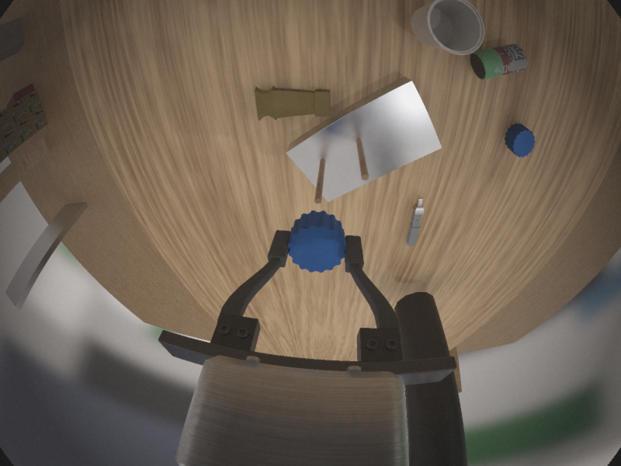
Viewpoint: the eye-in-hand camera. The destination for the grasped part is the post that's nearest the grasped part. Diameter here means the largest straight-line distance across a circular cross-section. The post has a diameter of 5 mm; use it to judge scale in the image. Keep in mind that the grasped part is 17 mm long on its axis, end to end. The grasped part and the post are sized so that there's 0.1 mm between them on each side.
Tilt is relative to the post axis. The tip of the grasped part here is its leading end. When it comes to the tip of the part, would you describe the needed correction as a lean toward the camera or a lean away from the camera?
Toward
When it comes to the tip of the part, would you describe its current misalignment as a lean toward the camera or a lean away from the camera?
Away
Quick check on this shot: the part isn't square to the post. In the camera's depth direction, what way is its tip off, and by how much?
Away from the camera, 14°
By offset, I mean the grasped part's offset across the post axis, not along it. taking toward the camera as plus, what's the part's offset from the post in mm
-2 mm
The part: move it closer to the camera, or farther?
Closer
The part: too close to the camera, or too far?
Too far
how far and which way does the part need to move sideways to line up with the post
2 mm left
